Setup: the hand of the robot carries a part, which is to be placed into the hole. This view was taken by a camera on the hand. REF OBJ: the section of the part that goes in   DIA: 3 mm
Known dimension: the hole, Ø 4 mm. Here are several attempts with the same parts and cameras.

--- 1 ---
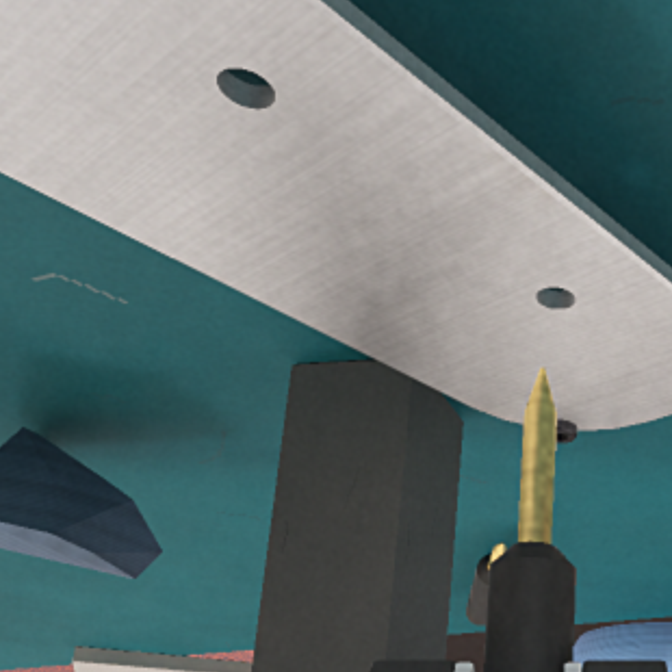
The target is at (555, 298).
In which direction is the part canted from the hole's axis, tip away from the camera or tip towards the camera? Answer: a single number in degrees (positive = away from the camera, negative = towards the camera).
-3
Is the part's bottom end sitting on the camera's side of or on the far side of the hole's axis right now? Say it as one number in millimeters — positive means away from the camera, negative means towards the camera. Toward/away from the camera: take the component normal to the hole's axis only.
-4.7

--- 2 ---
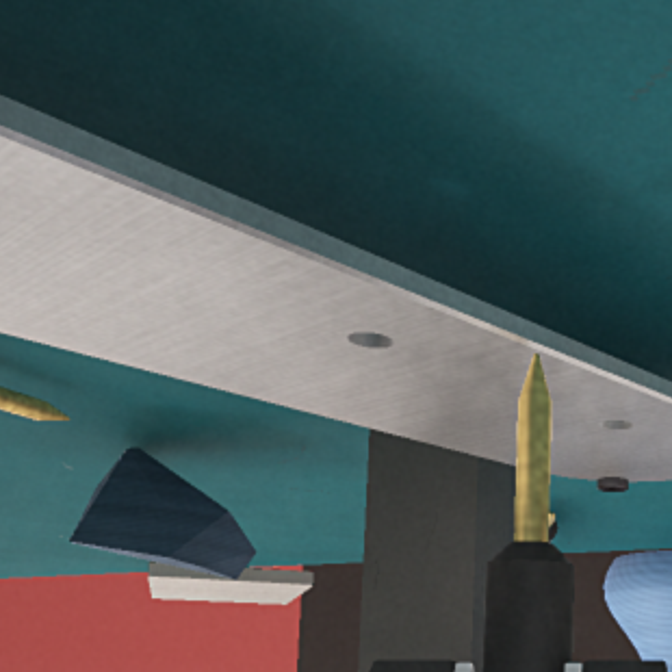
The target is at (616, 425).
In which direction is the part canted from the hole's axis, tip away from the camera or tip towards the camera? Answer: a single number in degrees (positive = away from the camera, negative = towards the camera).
0
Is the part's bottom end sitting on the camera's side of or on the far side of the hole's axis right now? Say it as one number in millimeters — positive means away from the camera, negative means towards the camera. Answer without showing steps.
-25.2

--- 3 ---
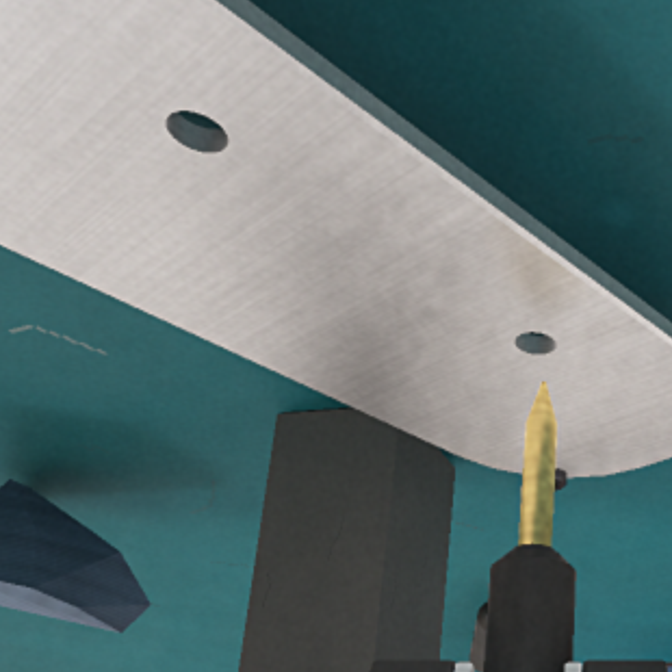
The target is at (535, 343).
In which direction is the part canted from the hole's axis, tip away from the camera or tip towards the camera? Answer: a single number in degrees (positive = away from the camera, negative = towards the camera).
0
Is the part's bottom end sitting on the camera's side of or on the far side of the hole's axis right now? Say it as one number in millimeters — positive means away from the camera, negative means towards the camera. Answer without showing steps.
0.4

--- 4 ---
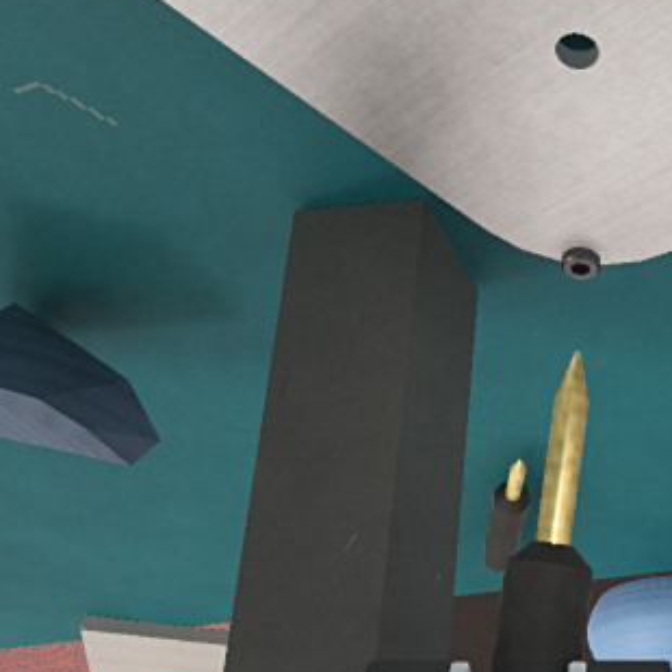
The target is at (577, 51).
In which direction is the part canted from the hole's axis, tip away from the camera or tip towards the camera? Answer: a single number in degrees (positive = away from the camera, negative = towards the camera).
-15
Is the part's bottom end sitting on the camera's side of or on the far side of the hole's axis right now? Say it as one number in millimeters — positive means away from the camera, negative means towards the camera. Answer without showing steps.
6.2

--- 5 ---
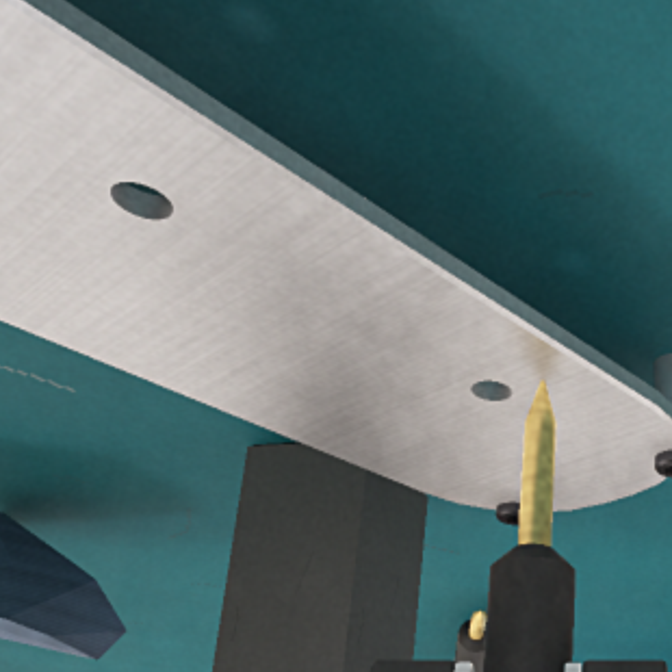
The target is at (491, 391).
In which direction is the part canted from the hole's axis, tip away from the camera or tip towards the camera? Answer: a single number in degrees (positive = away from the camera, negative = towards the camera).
0
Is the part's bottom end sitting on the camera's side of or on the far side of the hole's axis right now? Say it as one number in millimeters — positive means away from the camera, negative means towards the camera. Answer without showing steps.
-3.1

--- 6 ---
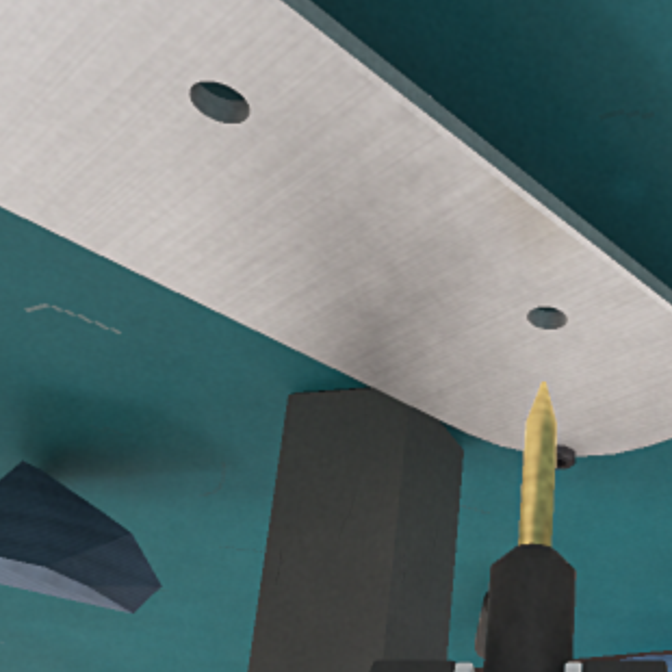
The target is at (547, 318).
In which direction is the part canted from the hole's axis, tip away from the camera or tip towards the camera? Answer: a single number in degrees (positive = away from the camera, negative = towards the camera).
0
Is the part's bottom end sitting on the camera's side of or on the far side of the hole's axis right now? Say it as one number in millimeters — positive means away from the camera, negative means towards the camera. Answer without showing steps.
0.0

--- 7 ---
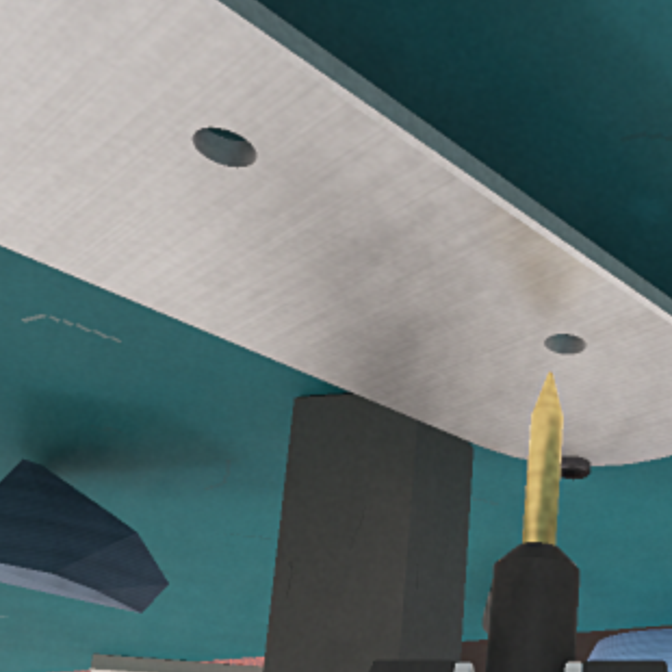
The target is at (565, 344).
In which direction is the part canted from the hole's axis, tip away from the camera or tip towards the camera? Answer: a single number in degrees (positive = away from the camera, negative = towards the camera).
0
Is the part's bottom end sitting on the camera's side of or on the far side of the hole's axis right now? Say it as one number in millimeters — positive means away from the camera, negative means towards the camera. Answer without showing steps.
0.3

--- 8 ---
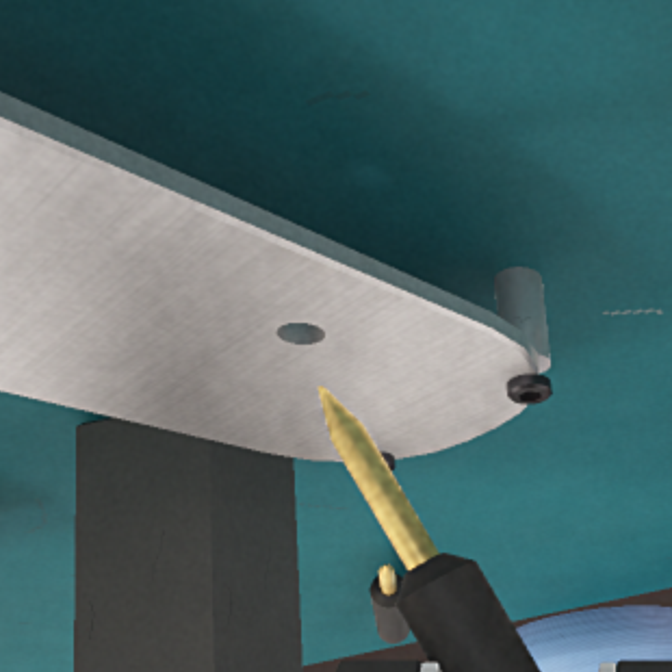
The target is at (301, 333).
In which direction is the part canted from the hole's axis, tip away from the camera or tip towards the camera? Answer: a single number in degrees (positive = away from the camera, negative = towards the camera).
-7
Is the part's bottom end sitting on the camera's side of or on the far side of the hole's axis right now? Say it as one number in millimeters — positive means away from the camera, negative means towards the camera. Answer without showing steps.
-2.7
